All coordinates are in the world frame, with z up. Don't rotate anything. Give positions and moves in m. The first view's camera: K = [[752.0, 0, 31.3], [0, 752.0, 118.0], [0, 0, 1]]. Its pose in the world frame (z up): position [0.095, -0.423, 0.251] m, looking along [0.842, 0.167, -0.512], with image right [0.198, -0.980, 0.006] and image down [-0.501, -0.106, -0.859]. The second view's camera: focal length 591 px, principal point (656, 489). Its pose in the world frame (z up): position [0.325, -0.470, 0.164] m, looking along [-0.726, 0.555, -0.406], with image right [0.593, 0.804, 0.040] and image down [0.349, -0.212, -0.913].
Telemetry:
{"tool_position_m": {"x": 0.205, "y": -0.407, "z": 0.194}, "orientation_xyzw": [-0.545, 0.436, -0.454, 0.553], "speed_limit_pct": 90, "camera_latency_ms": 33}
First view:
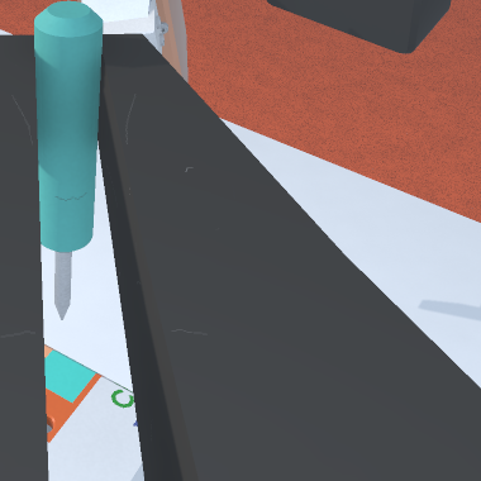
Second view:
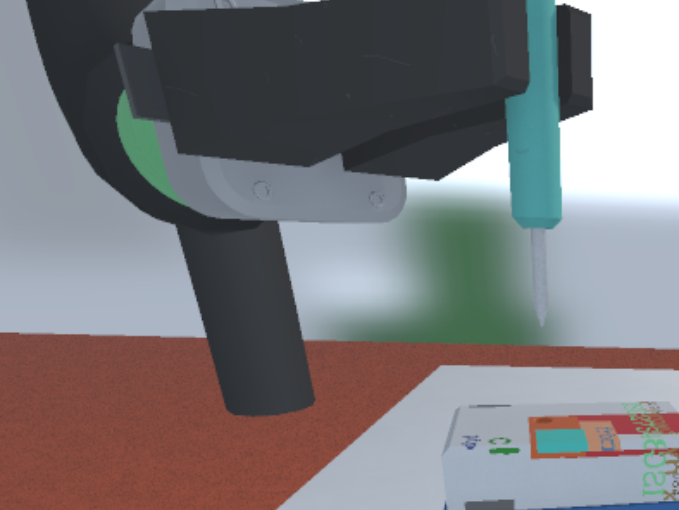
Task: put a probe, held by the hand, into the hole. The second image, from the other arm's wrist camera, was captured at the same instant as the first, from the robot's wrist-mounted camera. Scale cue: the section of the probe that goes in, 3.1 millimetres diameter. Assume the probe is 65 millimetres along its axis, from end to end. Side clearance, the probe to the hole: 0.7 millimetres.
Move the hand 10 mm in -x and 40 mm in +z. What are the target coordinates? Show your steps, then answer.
Now at {"x": 0.205, "y": -0.407, "z": 0.194}
Move by {"x": -0.010, "y": 0.000, "z": 0.040}
x: 0.205 - 0.010 = 0.195
y: -0.407 + 0.000 = -0.407
z: 0.194 + 0.040 = 0.234
=> {"x": 0.195, "y": -0.407, "z": 0.234}
